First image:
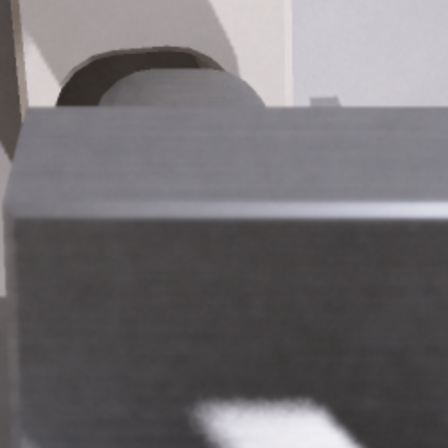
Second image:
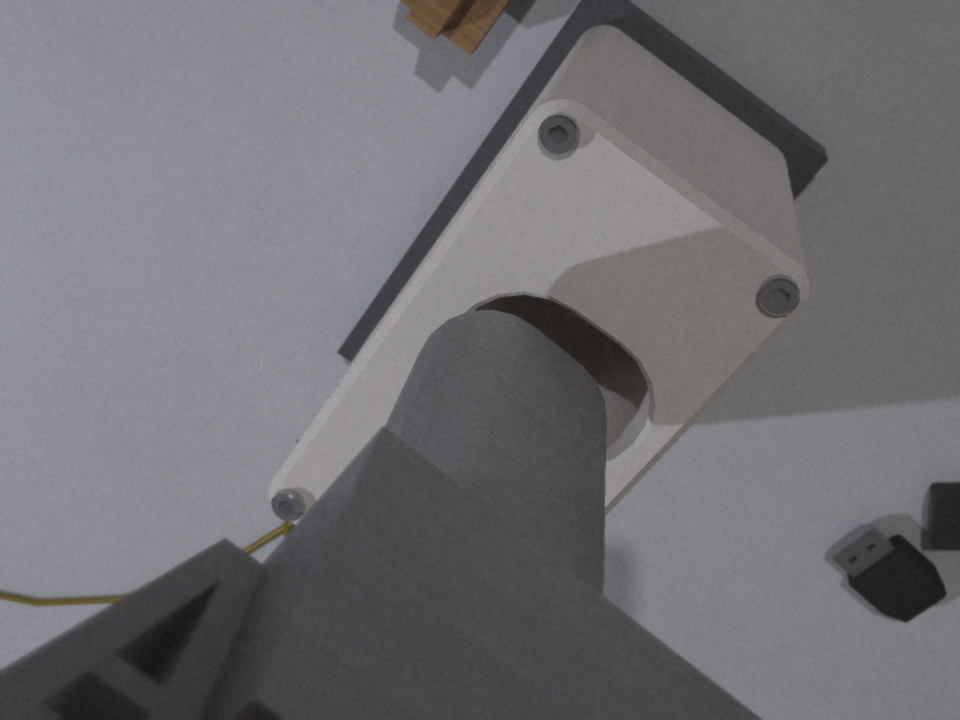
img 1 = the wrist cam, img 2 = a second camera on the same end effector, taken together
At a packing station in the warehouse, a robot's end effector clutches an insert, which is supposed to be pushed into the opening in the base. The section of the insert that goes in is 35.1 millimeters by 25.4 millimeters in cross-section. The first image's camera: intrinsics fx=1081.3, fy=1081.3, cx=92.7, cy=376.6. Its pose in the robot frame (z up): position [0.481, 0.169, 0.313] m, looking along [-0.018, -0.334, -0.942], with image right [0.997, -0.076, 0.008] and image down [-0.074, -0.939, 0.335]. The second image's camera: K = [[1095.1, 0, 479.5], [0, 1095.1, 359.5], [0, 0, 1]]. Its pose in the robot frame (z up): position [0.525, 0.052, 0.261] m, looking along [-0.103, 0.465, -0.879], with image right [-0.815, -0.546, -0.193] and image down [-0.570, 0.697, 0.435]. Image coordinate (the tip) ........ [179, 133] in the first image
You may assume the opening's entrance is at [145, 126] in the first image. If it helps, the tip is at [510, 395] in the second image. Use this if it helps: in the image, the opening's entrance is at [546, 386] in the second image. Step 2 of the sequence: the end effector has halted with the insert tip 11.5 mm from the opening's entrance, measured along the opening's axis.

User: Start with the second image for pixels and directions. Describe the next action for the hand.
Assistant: Swing the insert's rear end 3° left and 6° to the far side, pivoting on its tip. Roll it 4° counterclockwise, as seen from its rear end. Shift the insert 5.6 mm right and 2.4 mm to the far side. Then guide it straight in.
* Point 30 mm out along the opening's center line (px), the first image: [154, 145]
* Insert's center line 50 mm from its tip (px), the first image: [202, 211]
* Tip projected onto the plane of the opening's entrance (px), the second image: [521, 366]
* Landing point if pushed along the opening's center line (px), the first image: [174, 126]
